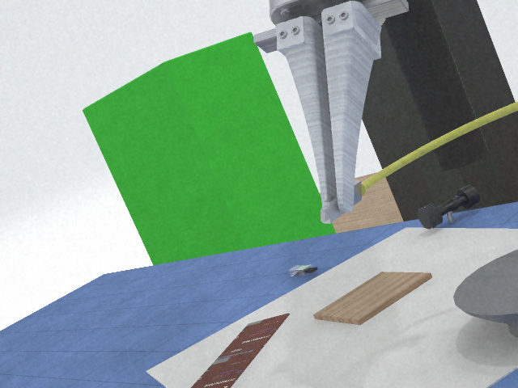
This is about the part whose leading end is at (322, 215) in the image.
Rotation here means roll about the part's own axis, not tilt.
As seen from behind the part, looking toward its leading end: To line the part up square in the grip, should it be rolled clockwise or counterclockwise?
Clockwise
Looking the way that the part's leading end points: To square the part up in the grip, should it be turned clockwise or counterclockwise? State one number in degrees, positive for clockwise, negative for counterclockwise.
13
